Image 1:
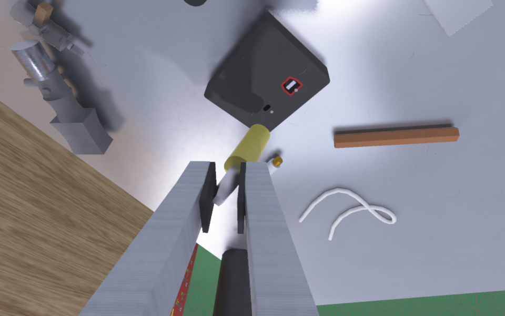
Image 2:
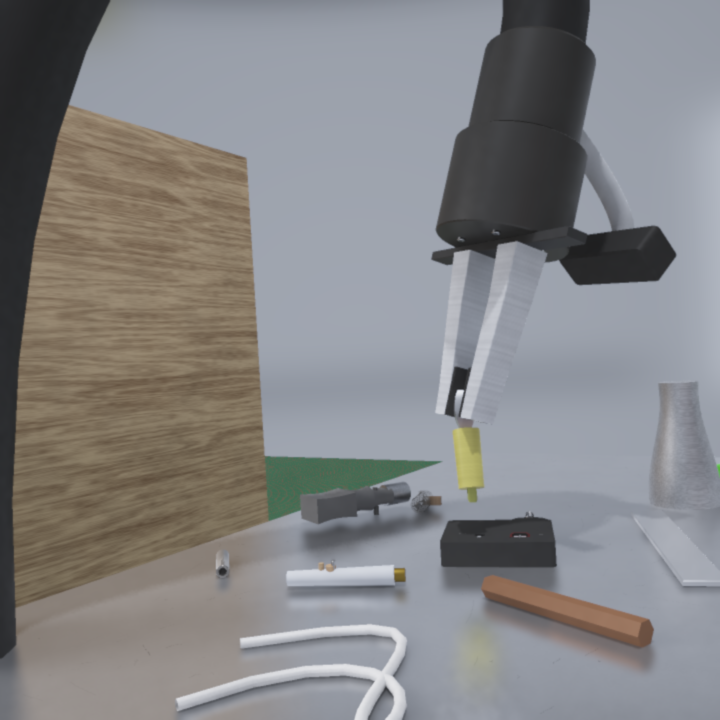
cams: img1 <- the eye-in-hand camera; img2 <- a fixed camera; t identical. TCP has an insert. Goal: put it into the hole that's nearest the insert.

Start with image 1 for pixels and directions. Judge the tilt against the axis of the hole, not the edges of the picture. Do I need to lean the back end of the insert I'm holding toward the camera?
No.
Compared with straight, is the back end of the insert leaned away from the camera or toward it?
Toward the camera
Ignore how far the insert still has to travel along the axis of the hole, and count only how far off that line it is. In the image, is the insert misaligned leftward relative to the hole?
Yes
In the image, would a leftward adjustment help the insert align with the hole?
No
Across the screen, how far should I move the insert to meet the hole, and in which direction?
2 mm to the right
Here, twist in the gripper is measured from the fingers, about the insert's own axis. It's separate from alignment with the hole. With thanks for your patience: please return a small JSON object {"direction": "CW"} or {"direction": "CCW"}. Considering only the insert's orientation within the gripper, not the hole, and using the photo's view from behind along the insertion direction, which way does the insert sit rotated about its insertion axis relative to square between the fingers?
{"direction": "CW"}
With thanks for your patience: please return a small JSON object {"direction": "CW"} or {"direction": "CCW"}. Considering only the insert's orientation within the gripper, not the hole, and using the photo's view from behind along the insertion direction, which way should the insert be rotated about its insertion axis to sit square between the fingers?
{"direction": "CCW"}
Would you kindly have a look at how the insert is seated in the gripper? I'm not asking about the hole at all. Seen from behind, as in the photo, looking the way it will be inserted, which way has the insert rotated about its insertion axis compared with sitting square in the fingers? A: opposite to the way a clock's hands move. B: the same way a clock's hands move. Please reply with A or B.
B
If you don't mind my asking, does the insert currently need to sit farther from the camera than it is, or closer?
closer
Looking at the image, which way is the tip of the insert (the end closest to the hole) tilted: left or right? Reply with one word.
right
